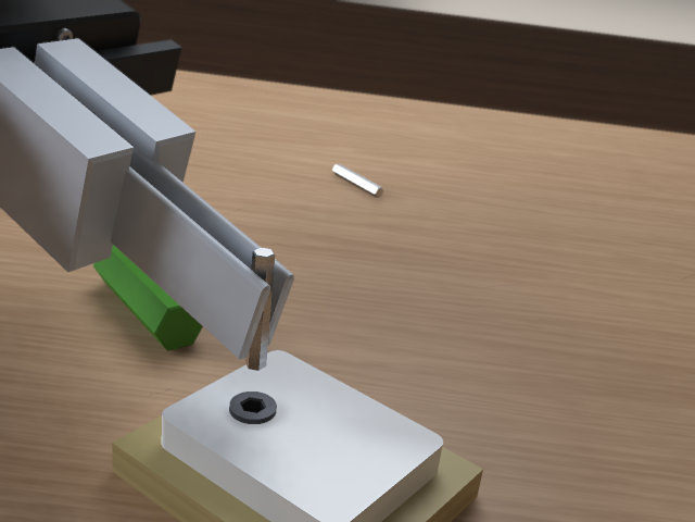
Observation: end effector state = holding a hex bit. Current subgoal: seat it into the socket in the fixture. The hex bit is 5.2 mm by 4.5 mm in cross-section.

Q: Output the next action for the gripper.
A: It's lined up and straight, so slide it straight in.
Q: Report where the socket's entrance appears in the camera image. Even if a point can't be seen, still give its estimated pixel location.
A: (253,405)
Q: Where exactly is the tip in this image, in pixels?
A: (255,365)
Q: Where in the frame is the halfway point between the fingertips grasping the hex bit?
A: (267,319)
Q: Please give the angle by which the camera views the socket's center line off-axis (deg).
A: 54 deg
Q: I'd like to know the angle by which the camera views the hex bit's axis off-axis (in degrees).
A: 56 deg
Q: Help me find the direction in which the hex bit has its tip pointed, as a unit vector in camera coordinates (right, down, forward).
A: [-0.11, 0.89, 0.45]
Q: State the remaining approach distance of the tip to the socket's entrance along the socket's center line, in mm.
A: 11.6 mm
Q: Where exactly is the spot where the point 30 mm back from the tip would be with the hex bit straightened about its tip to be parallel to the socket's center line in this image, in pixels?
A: (263,253)
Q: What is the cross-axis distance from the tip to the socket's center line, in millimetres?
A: 0.2 mm
